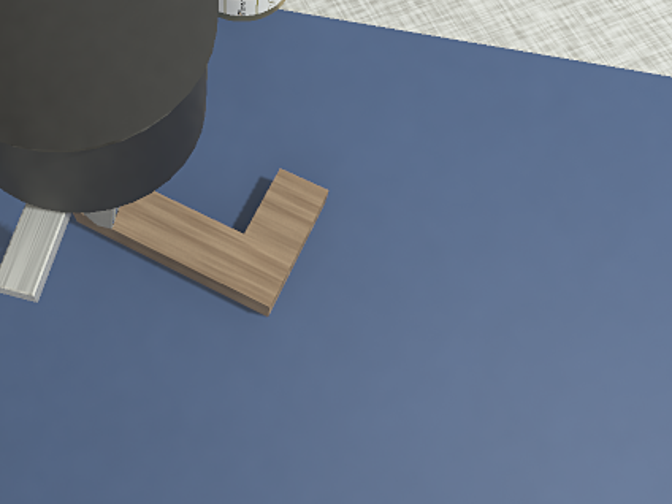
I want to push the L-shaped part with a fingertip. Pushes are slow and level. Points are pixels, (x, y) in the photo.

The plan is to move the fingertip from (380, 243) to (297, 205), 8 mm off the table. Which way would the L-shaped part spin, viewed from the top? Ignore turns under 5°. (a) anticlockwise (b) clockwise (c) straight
a
